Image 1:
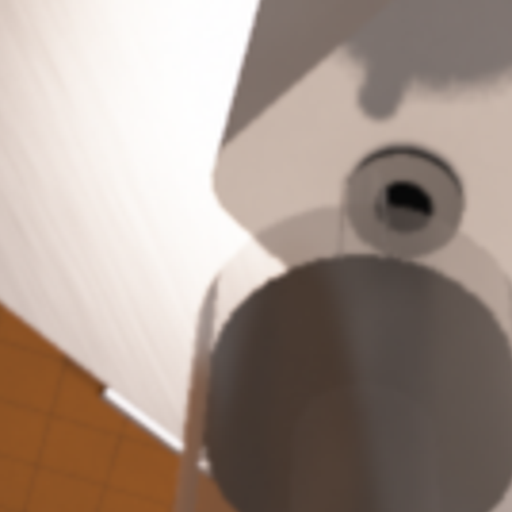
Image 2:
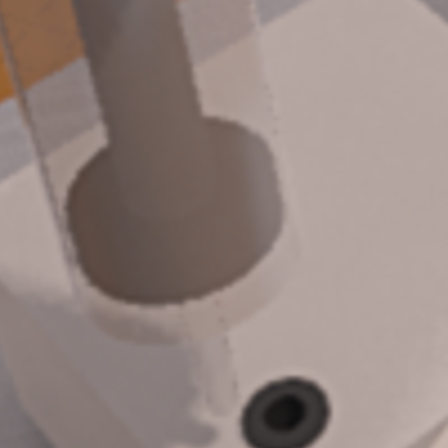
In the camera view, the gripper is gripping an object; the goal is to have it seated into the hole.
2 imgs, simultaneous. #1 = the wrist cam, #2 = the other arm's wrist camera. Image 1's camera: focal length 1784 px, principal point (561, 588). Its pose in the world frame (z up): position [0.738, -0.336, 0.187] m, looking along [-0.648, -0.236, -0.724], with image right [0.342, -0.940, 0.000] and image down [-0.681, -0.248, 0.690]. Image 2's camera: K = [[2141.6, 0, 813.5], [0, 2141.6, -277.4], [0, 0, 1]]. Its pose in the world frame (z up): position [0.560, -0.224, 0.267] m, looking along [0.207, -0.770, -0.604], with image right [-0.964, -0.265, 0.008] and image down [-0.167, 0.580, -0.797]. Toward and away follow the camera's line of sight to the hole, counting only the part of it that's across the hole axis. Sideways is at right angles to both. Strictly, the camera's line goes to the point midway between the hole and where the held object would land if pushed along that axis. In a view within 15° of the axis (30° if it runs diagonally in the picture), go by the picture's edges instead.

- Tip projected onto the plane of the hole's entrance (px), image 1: (368, 148)
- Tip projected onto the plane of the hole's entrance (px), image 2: (233, 436)
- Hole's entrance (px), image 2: (285, 413)
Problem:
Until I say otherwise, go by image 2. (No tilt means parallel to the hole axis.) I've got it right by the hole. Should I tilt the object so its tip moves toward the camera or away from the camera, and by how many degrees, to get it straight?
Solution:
Tip away from the camera, 5°
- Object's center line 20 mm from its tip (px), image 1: (364, 327)
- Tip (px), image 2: (224, 404)
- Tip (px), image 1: (363, 186)
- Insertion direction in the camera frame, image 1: [0.00, -0.69, 0.72]
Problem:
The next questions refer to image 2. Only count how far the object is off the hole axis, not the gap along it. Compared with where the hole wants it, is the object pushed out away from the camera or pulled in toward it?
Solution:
Pulled in
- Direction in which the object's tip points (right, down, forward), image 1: [-0.08, -0.67, 0.74]
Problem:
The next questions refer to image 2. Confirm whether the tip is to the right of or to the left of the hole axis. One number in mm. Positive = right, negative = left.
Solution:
-6.1
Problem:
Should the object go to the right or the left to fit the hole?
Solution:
It should go to the right.
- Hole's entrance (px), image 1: (404, 207)
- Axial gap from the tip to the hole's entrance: 5.9 mm
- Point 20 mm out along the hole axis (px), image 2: (259, 303)
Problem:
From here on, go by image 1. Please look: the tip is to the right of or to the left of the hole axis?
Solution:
Left
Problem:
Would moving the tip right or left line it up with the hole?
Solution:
Right
